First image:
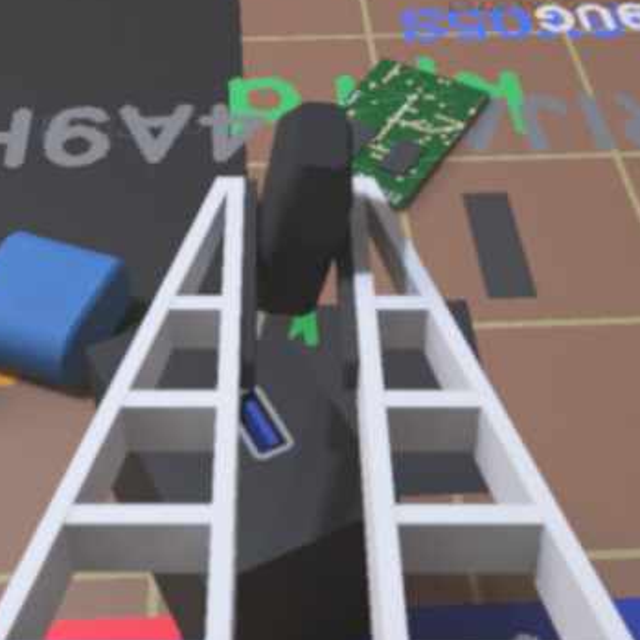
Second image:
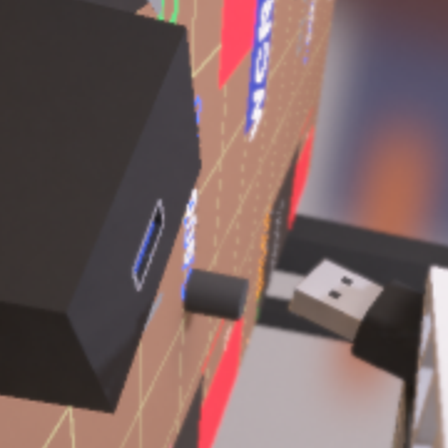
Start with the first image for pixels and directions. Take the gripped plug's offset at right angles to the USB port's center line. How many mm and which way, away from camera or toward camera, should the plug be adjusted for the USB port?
2.1 mm toward the camera.

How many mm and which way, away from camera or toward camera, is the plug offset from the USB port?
2.1 mm away from the camera.

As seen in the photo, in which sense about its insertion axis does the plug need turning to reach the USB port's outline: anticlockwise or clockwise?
anticlockwise

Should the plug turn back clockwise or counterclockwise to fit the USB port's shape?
counterclockwise

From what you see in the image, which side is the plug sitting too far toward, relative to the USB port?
The right

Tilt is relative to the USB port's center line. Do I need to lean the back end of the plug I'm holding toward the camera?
No.

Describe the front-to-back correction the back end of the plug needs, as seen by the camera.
Leaning away from the camera

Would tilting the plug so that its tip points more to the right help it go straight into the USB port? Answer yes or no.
yes

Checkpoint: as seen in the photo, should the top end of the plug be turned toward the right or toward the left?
left

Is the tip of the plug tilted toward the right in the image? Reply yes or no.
no
